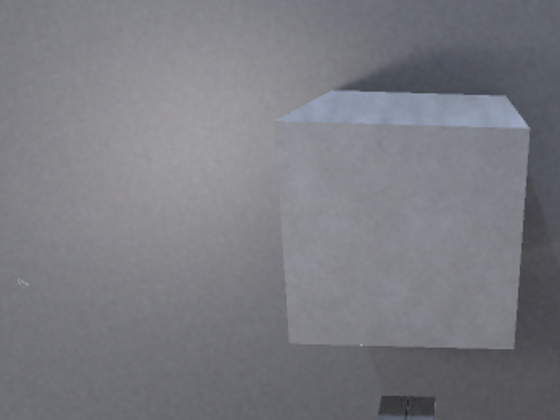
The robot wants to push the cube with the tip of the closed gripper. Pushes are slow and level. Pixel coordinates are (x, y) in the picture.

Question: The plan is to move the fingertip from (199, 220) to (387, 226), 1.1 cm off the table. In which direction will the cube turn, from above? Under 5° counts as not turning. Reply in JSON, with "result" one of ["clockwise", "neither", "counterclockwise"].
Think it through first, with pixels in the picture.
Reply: In the picture, it goes mostly right.
The center of mass is at (411, 203). Projected to the push's height, it's at (415, 186).
The push's line passes below the center of mass.
Pushing right, below the center of mass, turns it counterclockwise.
Answer: {"result": "counterclockwise"}
